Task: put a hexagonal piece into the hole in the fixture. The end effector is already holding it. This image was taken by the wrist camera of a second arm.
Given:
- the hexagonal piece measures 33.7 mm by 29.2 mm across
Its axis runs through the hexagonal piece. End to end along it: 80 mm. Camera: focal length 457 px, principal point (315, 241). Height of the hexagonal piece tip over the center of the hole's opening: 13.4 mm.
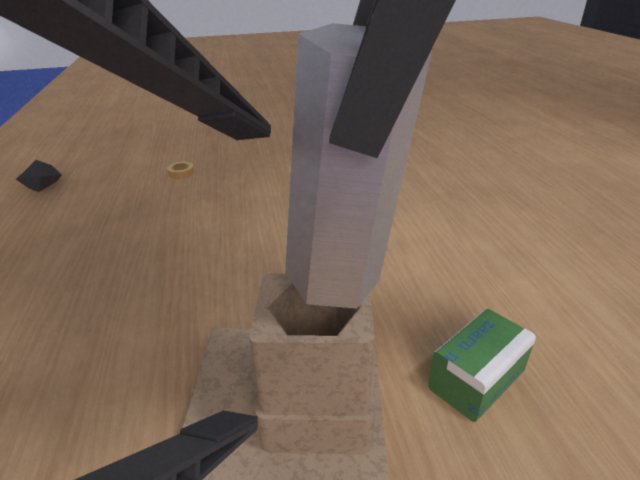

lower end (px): (332, 276)
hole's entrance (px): (313, 305)
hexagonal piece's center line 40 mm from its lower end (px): (346, 179)
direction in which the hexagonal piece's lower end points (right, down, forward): [-0.08, 0.78, 0.62]
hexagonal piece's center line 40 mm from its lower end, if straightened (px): (331, 173)
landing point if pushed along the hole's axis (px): (332, 305)
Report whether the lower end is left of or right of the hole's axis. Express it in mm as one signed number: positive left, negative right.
-7.0
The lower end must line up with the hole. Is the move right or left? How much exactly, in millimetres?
left, 7.0 mm
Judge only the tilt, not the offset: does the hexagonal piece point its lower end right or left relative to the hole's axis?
left
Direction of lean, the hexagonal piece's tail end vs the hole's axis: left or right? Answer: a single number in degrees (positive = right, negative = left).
6
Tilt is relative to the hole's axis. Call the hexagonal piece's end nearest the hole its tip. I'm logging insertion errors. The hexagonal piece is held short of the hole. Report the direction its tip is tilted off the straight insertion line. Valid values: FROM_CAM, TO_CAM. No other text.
FROM_CAM
